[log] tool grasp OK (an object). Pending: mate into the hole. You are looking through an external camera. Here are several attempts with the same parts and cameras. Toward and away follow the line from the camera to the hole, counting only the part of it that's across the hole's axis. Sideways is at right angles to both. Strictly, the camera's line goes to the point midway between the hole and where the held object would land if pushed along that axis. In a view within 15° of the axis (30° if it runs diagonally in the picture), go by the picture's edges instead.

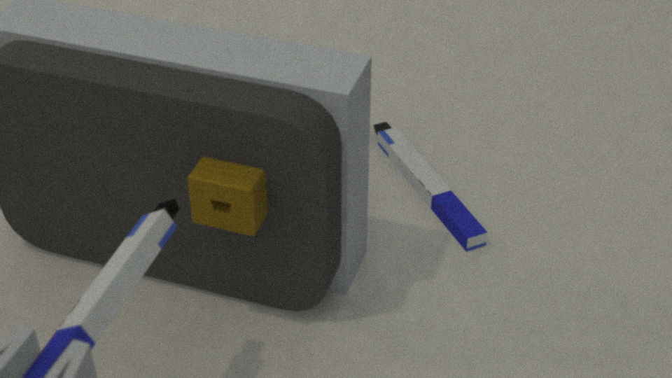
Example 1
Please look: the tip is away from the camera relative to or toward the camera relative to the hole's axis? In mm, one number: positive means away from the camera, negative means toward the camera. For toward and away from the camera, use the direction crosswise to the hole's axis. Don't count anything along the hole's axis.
-3.9
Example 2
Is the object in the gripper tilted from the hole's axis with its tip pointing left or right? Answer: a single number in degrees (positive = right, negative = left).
0
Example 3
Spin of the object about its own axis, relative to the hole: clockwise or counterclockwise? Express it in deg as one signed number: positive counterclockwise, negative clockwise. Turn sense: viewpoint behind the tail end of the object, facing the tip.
31

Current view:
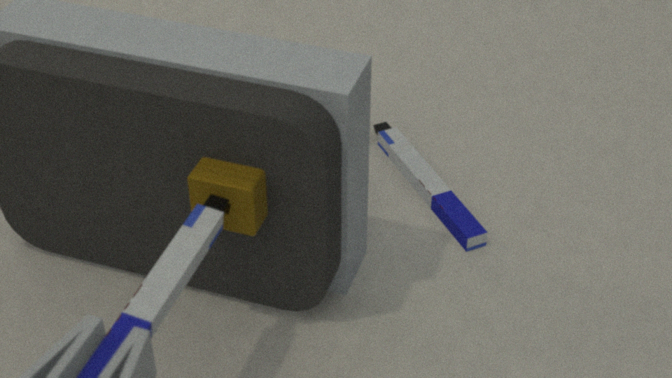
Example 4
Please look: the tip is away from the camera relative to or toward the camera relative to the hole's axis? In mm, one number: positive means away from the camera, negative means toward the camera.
-1.6
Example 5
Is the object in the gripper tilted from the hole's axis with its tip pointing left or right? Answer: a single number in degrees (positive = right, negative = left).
0
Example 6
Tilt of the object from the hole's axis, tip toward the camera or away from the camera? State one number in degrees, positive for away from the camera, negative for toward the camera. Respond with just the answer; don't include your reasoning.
-1
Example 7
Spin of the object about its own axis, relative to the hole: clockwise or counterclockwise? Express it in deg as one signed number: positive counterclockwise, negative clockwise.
-7

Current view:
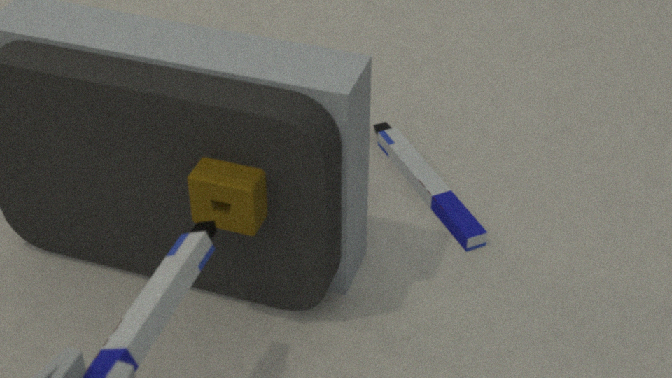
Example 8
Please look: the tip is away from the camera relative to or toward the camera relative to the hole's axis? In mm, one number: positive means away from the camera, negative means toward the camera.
-3.1
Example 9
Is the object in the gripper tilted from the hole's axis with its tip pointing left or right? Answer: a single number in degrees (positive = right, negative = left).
0
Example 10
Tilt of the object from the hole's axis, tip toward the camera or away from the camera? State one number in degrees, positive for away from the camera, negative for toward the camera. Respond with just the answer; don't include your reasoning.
0
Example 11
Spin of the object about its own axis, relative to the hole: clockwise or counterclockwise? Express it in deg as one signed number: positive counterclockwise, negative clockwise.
23

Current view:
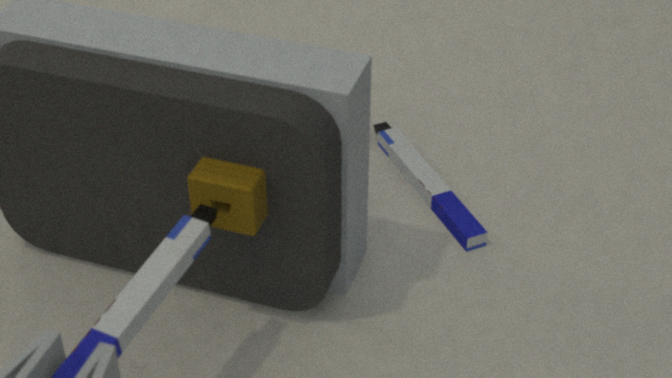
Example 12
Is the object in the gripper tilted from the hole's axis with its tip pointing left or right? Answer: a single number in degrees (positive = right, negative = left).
3
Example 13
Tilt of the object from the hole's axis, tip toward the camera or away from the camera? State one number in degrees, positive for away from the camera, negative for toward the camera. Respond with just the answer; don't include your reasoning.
-8
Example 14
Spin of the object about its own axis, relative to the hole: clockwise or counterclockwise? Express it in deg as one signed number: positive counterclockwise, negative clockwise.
0
